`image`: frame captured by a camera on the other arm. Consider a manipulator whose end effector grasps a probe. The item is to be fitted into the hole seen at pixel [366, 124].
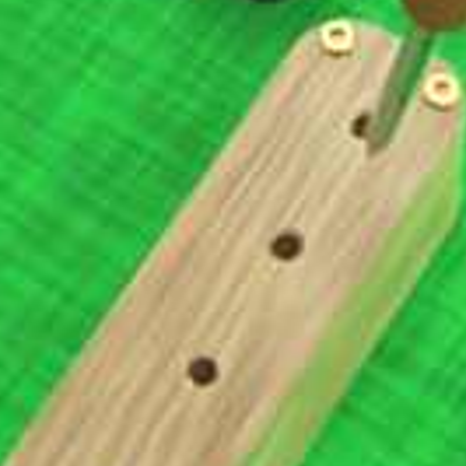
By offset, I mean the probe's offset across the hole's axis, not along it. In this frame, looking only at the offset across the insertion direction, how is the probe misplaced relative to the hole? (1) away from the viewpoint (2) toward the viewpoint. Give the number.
2

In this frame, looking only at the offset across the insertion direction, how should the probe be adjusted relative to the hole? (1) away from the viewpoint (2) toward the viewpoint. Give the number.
1

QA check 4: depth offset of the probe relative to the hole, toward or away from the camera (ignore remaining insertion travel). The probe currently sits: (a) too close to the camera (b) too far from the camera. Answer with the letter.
a

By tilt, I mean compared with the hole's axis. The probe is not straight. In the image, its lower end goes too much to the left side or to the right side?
left

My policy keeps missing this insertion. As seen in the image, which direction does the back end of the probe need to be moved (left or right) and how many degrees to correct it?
Left, 12 degrees

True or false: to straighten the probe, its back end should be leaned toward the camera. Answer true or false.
false

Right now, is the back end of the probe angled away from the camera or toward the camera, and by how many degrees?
Toward the camera, 3 degrees

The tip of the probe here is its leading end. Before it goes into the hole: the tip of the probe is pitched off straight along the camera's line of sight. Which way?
Away from the lens
